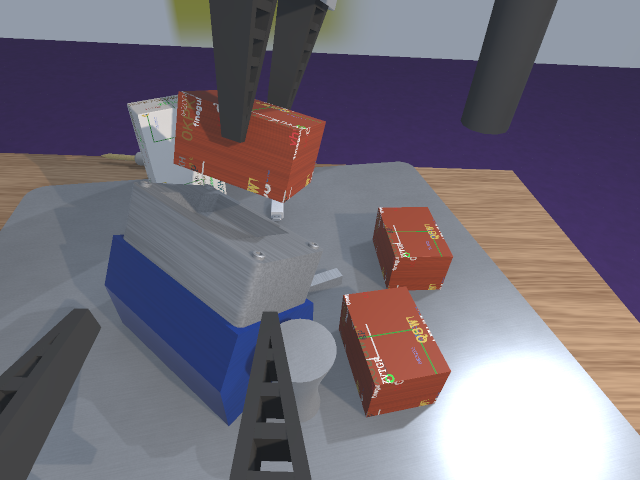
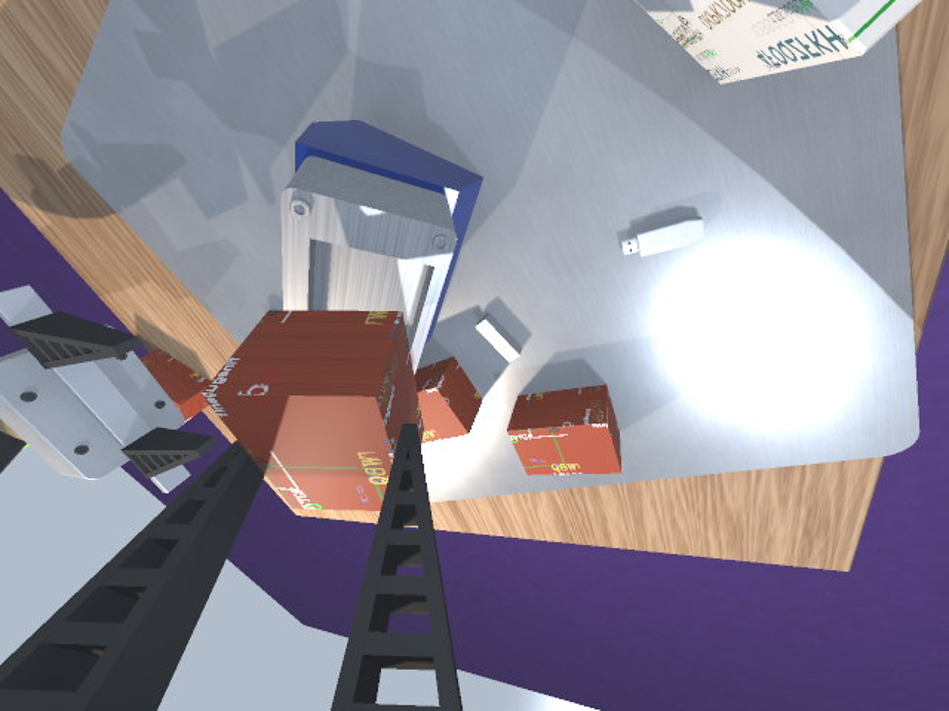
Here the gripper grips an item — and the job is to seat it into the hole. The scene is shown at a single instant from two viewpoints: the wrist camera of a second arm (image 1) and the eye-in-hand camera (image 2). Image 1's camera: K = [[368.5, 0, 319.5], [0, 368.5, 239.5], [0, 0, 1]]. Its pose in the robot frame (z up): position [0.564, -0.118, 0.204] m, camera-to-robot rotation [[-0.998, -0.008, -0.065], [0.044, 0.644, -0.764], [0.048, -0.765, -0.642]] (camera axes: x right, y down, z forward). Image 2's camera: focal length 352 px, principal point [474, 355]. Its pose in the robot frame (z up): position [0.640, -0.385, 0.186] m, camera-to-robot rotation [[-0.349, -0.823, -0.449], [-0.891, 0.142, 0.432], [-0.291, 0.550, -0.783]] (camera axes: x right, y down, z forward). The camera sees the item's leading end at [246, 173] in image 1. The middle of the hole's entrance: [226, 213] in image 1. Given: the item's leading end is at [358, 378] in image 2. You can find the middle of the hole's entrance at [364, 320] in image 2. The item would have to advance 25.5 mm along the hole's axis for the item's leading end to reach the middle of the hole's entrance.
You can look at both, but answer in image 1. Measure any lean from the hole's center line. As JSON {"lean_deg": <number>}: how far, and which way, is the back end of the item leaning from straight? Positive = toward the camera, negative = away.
{"lean_deg": 8}
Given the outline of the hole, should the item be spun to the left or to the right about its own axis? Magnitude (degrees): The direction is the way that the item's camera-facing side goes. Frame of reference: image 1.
20° left
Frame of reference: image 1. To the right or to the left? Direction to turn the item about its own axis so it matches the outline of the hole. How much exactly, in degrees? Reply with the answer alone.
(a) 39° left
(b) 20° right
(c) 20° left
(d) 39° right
c
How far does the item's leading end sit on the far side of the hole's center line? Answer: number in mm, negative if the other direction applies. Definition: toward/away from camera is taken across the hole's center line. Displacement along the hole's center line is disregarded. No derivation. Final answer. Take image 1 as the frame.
-4.2
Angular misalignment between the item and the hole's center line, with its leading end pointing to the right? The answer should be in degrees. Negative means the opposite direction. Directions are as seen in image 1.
6
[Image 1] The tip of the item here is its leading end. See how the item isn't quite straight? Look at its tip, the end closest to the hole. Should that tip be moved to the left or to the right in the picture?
Left
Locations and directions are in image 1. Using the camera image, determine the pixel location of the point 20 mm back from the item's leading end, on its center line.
[253, 136]
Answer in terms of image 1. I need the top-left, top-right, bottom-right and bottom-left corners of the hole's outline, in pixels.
[160, 192], [219, 193], [289, 233], [235, 239]
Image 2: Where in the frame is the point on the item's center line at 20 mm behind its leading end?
[341, 423]
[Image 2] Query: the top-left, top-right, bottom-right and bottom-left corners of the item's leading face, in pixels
[268, 310], [402, 310], [424, 429], [326, 427]
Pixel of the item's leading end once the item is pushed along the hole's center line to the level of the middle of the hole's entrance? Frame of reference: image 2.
[363, 333]
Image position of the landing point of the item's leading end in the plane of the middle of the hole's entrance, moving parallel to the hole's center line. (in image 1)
[234, 217]
